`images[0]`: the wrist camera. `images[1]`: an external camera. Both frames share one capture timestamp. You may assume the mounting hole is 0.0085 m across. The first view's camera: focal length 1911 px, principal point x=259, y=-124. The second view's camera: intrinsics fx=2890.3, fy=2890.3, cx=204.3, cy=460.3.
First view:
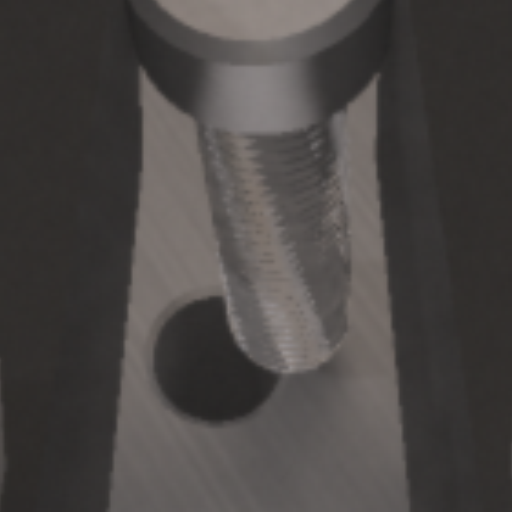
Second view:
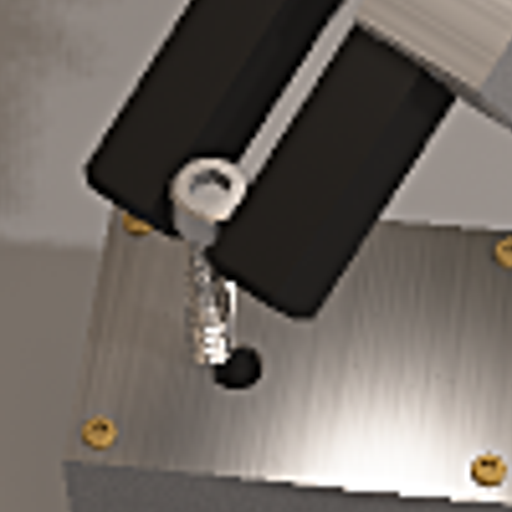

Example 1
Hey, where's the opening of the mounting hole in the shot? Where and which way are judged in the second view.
x=236, y=366

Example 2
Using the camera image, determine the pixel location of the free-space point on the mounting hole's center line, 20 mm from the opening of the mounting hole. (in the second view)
x=232, y=298

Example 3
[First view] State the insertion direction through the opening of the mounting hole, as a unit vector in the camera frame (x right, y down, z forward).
[0.00, 0.57, 0.82]

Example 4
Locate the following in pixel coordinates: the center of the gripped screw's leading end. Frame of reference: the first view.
x=290, y=314

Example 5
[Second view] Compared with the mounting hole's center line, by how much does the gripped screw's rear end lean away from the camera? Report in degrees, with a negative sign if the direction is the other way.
-1

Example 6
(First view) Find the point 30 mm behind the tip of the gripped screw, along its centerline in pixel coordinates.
x=270, y=97

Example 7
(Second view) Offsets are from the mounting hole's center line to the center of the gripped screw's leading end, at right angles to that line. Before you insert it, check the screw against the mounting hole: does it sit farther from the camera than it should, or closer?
Farther

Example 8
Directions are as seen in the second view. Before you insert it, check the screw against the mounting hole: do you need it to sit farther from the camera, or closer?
Closer

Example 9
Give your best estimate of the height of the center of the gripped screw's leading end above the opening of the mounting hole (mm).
3.3 mm

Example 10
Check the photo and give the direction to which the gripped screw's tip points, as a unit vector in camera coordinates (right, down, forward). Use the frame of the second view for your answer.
[0.00, 0.52, 0.86]

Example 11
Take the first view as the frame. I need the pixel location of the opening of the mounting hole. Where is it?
x=217, y=354

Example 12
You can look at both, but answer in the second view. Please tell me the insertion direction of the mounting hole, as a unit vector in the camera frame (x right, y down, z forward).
[0.04, 0.53, 0.84]

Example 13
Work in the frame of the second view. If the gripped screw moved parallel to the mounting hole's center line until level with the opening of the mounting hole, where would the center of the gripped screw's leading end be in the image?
x=210, y=357

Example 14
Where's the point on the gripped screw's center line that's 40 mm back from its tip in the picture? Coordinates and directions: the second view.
x=210, y=207

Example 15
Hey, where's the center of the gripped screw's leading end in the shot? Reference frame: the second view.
x=209, y=346

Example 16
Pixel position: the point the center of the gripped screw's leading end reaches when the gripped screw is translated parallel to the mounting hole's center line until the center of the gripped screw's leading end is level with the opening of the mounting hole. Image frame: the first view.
x=289, y=334

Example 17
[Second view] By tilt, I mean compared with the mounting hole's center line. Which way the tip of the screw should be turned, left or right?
It should be turned to the right.
